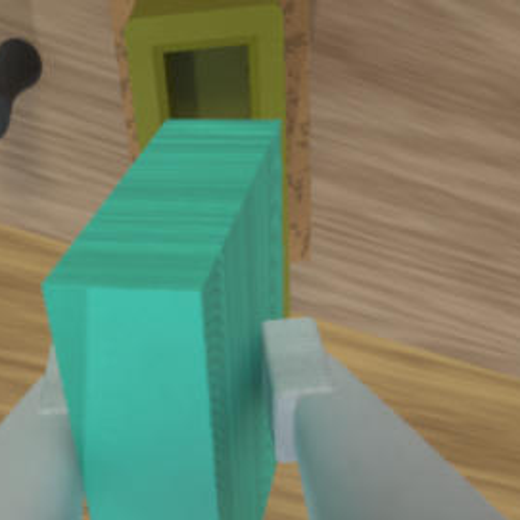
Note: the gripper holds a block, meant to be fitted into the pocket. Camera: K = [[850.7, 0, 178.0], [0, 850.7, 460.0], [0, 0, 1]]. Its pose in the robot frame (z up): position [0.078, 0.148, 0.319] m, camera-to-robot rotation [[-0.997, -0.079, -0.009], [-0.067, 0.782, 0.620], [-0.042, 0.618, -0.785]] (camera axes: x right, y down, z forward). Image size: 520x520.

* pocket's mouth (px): [215, 186]
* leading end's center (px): [232, 293]
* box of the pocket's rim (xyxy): [162, 46, 260, 302]
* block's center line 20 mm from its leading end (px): [204, 362]
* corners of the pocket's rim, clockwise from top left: [162, 55], [248, 46], [260, 297], [188, 302]
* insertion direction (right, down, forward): [0.04, -0.62, 0.78]
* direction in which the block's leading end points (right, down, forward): [0.24, -0.63, 0.74]
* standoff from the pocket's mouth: 60 mm
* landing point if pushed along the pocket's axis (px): [229, 164]
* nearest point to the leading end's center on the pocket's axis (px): [212, 320]
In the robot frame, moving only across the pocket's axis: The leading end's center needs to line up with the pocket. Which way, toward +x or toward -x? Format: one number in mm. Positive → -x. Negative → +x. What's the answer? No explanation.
-3
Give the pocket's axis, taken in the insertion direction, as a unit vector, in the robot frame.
[0.00, 0.00, -1.00]
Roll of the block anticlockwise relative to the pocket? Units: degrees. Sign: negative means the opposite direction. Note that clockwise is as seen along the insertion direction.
-1
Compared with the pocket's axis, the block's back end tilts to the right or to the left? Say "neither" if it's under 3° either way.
left
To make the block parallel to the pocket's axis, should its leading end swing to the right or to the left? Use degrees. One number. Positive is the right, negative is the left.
-12
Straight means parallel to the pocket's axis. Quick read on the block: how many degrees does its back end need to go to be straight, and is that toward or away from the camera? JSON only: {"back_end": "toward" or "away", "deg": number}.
{"back_end": "toward", "deg": 2}
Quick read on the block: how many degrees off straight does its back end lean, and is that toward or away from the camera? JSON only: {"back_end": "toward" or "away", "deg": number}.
{"back_end": "away", "deg": 2}
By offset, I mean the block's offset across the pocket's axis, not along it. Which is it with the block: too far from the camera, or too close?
Too close to the camera, 5 mm.
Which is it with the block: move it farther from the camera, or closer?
Move it farther from the camera, 5 mm.
